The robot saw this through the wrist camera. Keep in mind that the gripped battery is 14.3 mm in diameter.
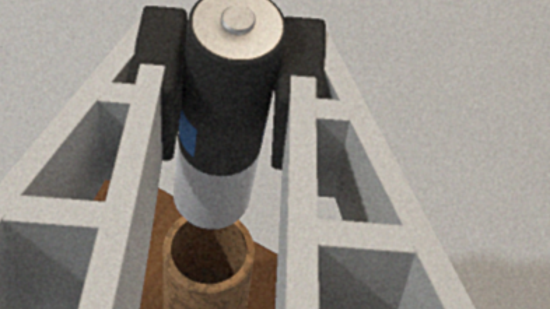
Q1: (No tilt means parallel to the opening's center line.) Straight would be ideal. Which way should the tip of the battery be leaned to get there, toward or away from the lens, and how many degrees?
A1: Toward the lens, 5°
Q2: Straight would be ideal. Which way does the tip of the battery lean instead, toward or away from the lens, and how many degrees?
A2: Away from the lens, 5°
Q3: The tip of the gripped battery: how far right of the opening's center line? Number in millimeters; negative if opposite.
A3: 0
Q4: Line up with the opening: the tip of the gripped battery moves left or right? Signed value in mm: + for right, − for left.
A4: 0
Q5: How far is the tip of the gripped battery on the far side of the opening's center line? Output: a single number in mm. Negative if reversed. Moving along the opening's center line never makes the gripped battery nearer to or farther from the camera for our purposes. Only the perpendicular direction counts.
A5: 2
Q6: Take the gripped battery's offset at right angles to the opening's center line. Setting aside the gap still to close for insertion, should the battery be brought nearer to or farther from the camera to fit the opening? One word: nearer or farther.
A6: nearer
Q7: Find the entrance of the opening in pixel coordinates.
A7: (209, 248)
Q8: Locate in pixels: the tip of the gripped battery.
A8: (211, 193)
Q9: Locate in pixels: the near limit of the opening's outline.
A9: (206, 284)
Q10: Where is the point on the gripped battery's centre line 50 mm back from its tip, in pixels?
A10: (237, 22)
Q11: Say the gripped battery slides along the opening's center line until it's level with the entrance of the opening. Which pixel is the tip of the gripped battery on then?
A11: (208, 240)
